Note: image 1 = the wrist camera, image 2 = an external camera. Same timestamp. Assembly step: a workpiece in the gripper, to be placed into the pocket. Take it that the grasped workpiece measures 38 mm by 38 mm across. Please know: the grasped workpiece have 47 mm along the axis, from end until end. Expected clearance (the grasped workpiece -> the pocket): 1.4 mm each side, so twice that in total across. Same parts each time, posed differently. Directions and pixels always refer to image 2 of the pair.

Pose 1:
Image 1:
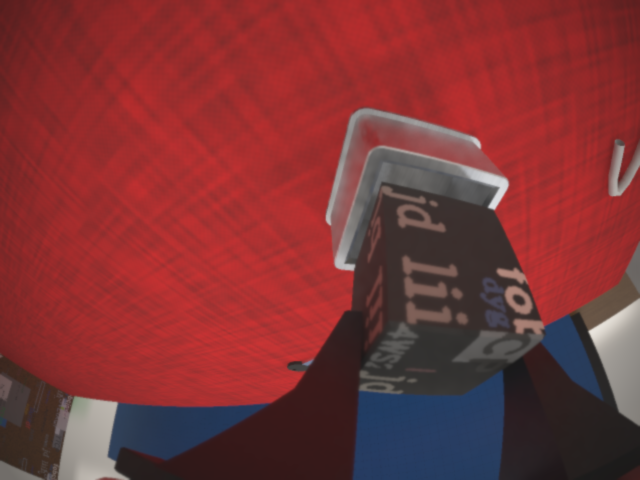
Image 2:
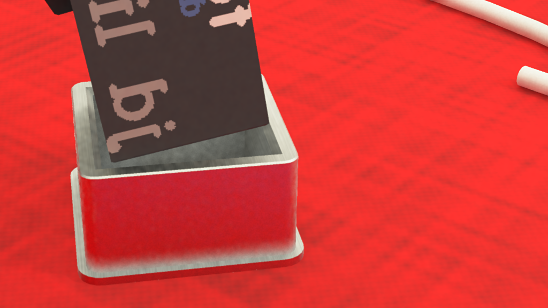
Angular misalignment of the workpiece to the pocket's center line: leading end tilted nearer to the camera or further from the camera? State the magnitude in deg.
1° further
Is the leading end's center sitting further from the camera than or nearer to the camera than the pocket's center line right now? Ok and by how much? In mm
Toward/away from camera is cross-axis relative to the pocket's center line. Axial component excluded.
2 mm nearer
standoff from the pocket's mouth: 4 mm

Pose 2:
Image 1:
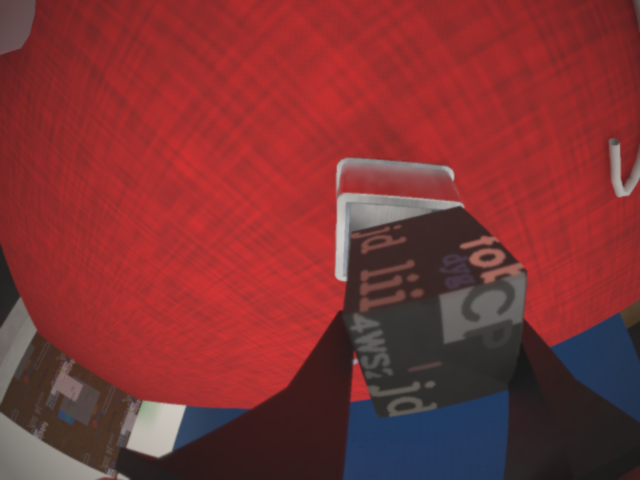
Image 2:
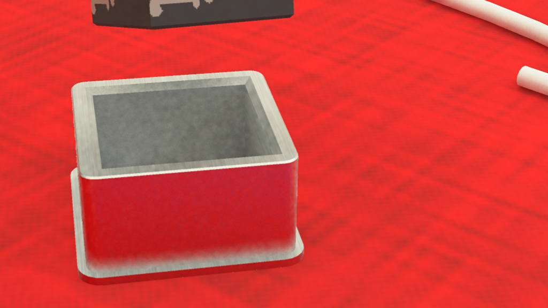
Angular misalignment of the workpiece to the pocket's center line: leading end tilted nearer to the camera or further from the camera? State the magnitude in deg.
19° nearer
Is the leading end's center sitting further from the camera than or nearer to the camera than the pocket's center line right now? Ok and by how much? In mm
12 mm further
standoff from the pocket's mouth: 21 mm

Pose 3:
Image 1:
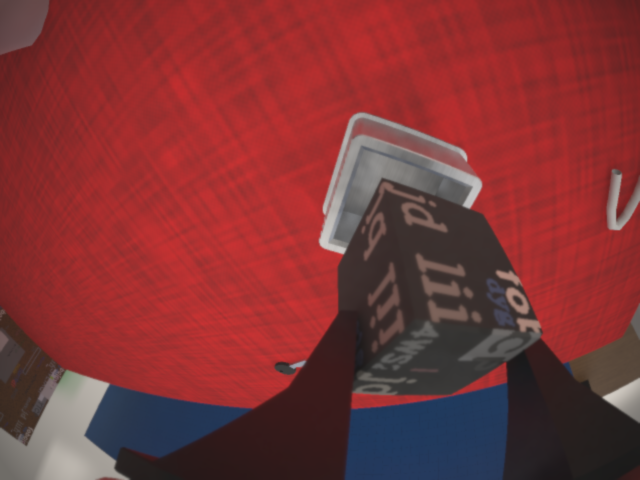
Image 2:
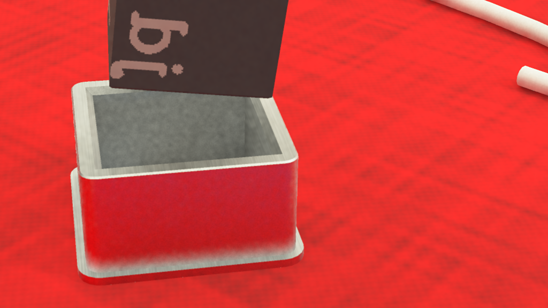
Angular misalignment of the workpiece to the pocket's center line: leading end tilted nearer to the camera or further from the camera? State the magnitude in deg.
2° further
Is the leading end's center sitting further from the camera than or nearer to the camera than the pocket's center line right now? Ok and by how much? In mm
2 mm further
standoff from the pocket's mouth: 16 mm
